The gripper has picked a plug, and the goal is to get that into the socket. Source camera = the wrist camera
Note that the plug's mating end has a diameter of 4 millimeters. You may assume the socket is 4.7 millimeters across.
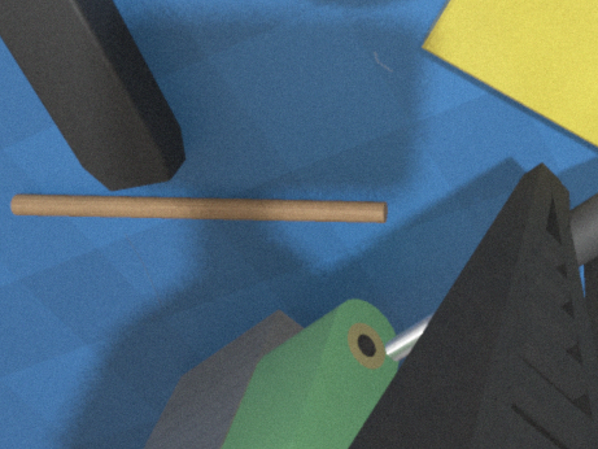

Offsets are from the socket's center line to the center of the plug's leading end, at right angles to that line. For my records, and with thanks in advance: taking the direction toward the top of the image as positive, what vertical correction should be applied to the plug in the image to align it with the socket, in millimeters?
+3.4 mm
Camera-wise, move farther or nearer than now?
Farther
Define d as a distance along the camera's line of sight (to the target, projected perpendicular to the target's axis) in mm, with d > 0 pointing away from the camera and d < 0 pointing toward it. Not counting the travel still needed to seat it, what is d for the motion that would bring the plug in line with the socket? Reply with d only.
5.7
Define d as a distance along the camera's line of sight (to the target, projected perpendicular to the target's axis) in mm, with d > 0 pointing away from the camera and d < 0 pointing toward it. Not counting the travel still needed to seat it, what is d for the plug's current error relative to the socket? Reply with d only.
-5.7
